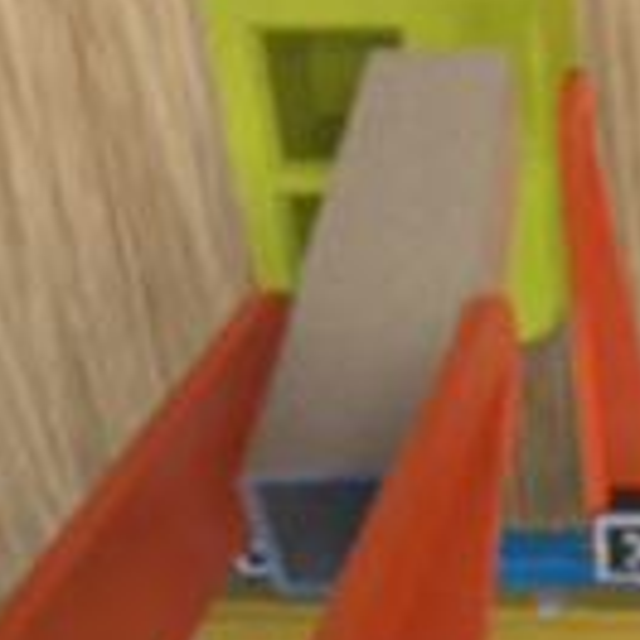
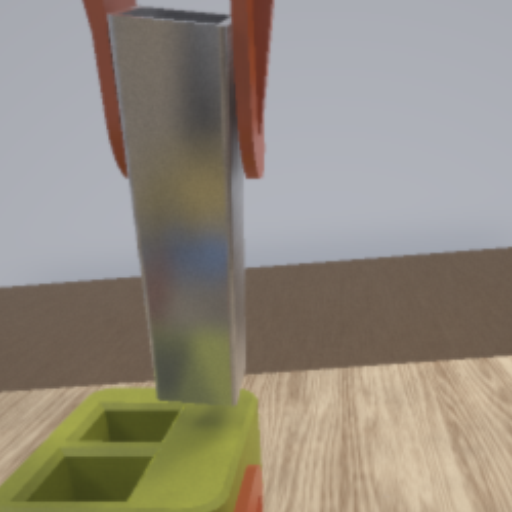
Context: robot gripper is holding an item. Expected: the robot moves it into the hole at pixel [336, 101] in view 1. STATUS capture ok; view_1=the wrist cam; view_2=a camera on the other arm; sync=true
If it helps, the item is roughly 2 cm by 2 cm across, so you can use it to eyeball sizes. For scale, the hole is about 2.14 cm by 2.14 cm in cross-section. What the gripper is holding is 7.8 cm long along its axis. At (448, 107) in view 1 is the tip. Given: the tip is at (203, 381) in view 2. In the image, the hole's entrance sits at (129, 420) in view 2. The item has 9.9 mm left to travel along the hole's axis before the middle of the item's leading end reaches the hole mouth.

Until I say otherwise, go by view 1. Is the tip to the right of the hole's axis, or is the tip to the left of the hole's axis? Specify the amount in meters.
0.0199 m right
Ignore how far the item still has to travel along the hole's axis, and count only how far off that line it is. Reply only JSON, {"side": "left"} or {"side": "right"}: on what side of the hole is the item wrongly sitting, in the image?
{"side": "right"}
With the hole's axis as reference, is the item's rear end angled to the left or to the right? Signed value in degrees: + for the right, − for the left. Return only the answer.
5
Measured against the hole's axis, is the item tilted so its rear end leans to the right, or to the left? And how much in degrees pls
5° right
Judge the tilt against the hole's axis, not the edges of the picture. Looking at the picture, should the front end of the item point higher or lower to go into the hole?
lower
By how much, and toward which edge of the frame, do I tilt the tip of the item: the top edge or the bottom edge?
13° toward the bottom edge
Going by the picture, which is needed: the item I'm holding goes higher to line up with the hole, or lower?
lower
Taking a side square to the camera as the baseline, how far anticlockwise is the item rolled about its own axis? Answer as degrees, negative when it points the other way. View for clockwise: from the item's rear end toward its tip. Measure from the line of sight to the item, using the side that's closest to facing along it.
18
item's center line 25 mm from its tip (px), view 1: (424, 214)
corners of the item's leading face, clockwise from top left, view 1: (366, 50), (509, 46), (525, 160), (391, 164)
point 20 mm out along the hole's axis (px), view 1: (292, 153)
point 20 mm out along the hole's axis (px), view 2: (117, 347)
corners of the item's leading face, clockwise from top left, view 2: (173, 358), (246, 363), (236, 406), (155, 400)
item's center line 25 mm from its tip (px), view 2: (197, 291)
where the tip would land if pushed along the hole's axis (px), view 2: (207, 416)
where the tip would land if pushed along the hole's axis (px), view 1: (464, 83)
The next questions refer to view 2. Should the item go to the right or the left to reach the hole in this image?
The left
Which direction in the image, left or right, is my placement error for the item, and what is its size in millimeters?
Right, 20.0 mm
